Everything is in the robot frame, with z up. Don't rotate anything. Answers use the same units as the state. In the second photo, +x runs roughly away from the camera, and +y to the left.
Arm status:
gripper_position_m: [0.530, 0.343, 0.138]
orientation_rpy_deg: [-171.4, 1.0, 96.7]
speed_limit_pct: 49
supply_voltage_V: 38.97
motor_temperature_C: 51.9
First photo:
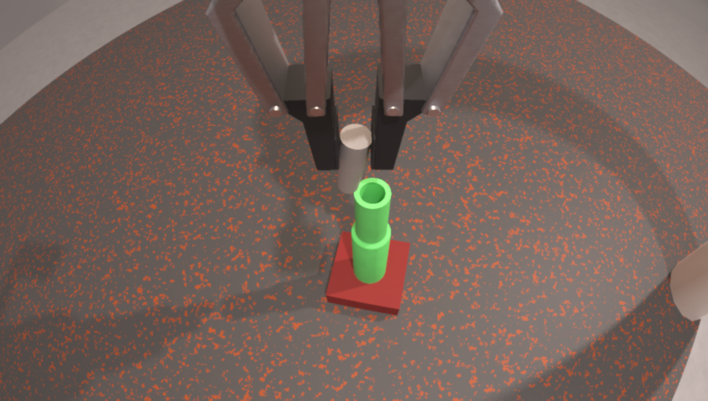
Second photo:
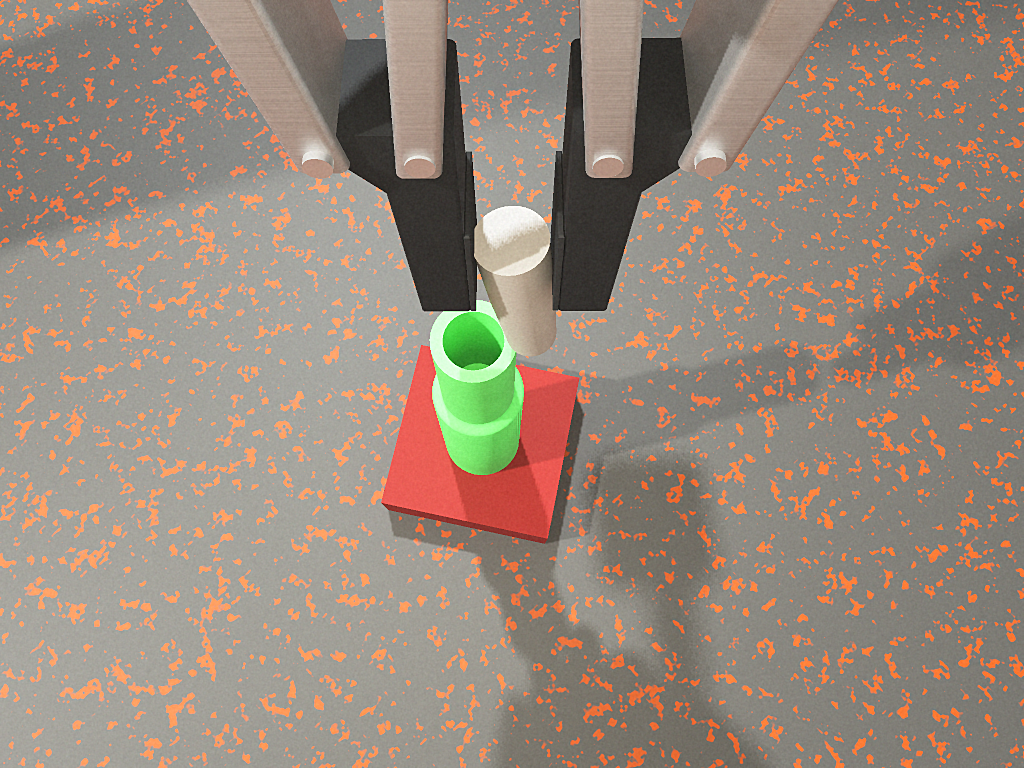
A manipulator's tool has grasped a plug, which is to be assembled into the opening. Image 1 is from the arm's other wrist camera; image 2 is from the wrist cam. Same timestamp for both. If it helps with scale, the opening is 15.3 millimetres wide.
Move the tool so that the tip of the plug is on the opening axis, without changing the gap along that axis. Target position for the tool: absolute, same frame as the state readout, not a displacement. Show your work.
Now at [0.530, 0.343, 0.138]
Move by [-0.001, 0.014, 0.000]
x: 0.530 - 0.001 = 0.529
y: 0.343 + 0.014 = 0.357
z: 0.138 + 0.000 = 0.138
=> [0.529, 0.357, 0.138]
